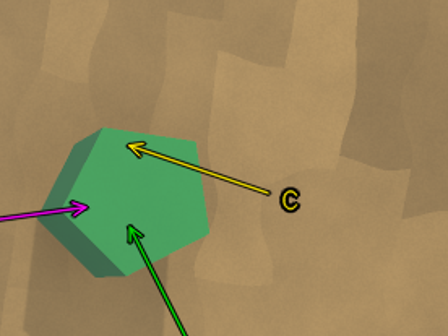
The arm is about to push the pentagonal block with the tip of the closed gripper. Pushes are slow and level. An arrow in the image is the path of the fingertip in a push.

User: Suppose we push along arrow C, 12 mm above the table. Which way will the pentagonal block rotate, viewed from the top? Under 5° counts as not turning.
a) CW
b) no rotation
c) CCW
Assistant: c
